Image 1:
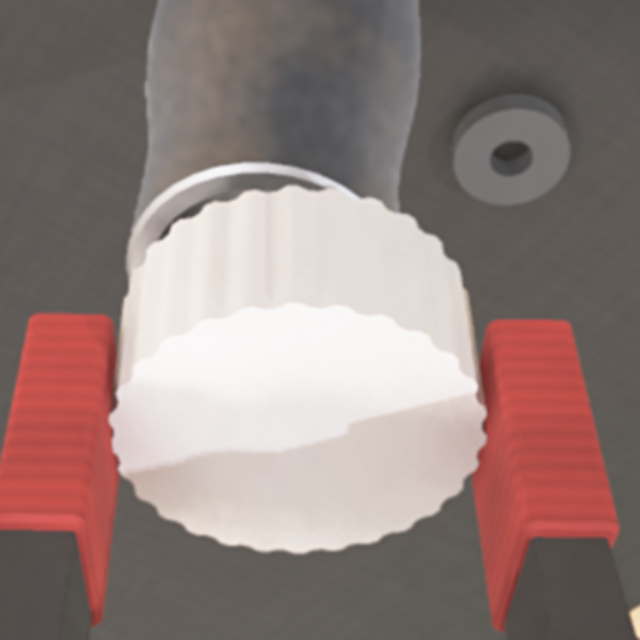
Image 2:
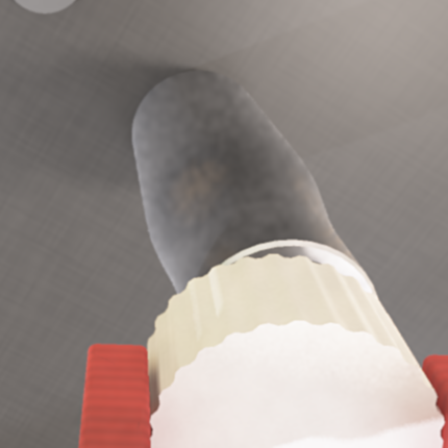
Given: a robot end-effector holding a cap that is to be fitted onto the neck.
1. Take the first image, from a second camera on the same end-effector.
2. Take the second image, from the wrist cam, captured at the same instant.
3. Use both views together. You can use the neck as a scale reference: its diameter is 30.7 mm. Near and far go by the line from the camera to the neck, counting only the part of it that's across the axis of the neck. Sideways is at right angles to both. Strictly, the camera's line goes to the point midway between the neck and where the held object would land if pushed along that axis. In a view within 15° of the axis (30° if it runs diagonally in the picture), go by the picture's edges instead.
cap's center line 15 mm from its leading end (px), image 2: (290, 437)
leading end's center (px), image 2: (269, 364)
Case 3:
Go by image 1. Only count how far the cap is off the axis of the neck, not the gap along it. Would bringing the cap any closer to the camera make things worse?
Yes
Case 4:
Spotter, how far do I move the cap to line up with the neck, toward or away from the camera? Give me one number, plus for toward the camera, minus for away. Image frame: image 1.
-1 mm
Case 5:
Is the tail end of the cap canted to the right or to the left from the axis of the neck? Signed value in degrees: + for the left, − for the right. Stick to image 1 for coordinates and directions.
-3.3
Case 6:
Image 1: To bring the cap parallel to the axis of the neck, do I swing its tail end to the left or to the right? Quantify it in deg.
left, 3.3°
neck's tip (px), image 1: (261, 280)
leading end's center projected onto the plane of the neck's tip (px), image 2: (257, 332)
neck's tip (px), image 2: (283, 328)
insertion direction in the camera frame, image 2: [0.01, -0.33, 0.95]
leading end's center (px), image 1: (295, 326)
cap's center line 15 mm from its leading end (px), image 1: (296, 431)
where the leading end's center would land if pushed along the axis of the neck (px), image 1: (298, 277)
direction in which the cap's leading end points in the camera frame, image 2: [0.07, -0.32, 0.94]
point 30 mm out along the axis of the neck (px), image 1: (240, 488)
